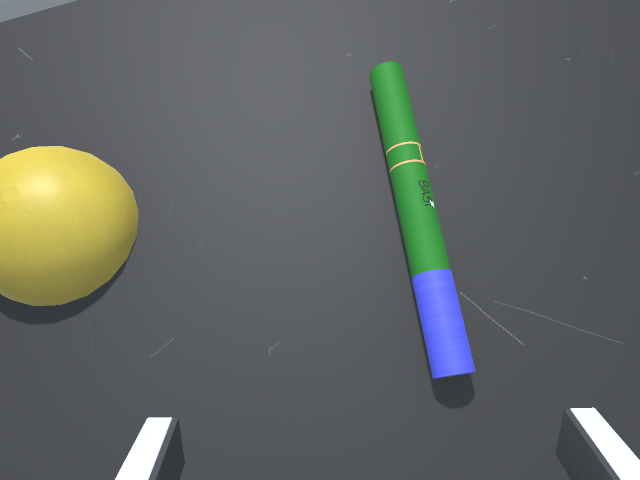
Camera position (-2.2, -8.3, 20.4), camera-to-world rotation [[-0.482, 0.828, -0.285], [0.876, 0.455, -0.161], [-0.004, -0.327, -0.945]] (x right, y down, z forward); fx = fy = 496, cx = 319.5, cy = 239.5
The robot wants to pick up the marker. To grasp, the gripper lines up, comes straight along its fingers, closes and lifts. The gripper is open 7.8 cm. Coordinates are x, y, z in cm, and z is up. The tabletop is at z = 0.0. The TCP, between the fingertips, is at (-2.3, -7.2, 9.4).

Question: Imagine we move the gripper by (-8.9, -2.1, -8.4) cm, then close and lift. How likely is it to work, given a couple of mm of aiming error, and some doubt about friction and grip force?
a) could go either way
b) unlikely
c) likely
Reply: c
